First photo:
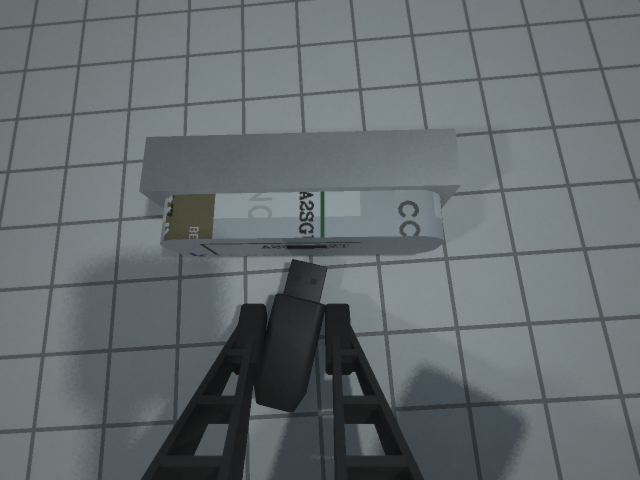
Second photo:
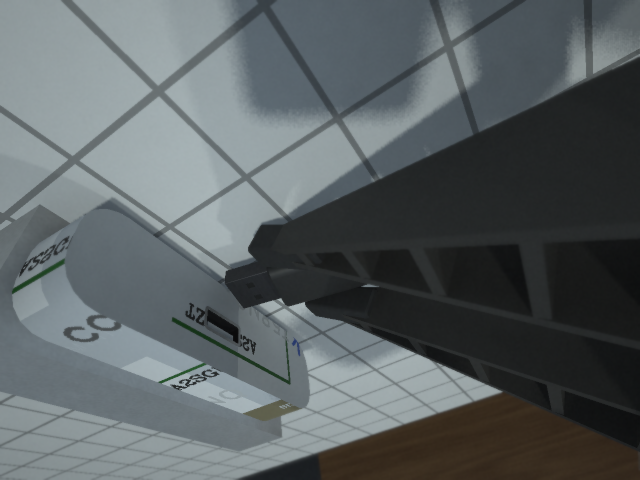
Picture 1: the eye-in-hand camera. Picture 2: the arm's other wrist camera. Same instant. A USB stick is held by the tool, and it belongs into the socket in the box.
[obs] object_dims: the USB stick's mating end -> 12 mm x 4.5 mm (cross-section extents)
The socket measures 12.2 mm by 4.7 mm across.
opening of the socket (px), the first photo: (306, 247)
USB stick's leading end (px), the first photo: (309, 263)
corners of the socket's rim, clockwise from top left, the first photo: (285, 245), (326, 245), (326, 248), (288, 249)
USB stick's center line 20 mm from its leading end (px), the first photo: (295, 324)
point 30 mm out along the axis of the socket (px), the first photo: (305, 348)
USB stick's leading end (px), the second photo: (234, 290)
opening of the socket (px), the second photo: (223, 327)
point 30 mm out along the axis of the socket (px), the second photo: (326, 281)
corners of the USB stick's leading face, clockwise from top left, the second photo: (225, 270), (243, 296), (243, 309), (224, 283)
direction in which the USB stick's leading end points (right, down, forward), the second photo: [-0.95, 0.28, 0.09]
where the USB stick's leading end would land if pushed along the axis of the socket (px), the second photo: (224, 295)
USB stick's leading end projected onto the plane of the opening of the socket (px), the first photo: (310, 253)
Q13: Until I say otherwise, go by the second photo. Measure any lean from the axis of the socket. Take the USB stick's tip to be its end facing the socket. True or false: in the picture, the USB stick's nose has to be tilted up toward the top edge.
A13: False
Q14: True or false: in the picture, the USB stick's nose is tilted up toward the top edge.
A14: True
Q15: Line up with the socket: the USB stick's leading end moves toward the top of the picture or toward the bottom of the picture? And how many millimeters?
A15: 7 mm down
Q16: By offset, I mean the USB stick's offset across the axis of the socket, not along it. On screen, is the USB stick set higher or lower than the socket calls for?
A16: higher
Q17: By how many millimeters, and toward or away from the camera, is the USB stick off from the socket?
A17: 6 mm away from the camera.
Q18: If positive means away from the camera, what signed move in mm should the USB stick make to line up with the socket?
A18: -6 mm
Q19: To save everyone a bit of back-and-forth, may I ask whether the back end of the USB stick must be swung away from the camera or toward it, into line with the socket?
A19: Toward
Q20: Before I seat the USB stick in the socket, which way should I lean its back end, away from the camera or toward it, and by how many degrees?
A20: Toward the camera, by 10 degrees.
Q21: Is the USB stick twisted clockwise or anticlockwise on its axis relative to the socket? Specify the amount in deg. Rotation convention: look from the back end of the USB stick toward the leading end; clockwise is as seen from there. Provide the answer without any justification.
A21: 3° clockwise
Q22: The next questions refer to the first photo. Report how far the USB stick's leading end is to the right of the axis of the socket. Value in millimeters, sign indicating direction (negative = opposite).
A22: +1
